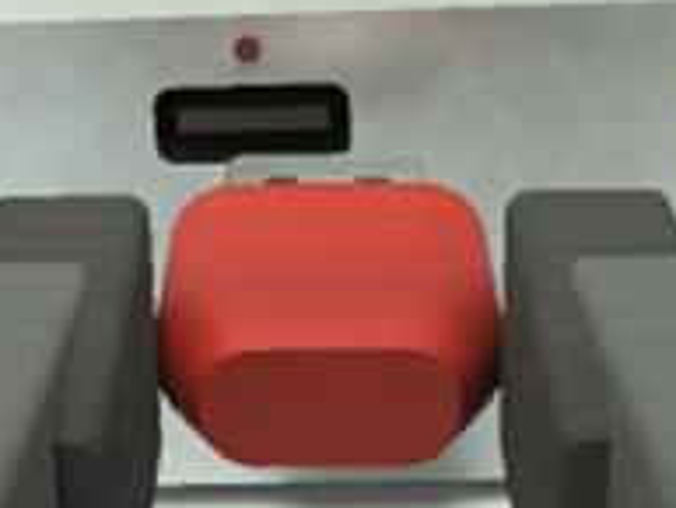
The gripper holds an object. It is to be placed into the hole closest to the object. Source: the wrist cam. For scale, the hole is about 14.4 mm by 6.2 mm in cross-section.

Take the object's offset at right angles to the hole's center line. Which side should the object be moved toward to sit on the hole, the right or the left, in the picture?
left

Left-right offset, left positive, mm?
-6 mm
